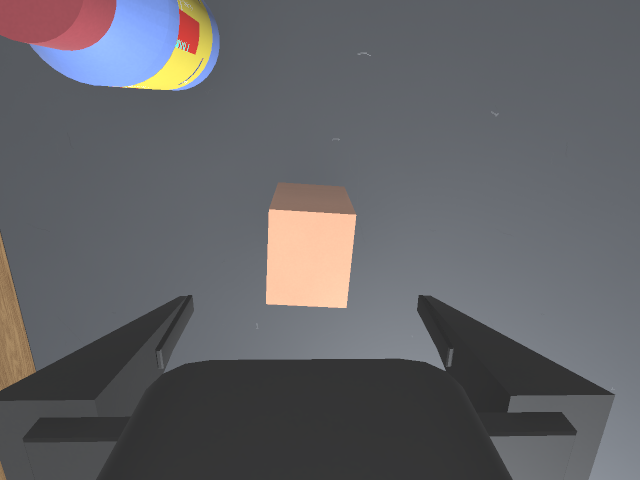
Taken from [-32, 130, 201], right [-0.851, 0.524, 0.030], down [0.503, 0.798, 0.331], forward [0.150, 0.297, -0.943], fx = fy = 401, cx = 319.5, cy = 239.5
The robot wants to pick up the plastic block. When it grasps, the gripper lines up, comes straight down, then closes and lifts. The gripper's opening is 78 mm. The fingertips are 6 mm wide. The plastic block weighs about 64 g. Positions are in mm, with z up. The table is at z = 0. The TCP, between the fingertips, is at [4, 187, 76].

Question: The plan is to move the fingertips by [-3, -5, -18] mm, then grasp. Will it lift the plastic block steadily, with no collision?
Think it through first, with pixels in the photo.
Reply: Open fingertips: [204, 268] and [405, 268]
Their height above the table: 58 mm
Way in: clear.
Between the pads: nothing. They close 5 mm short of it.
Answer: No
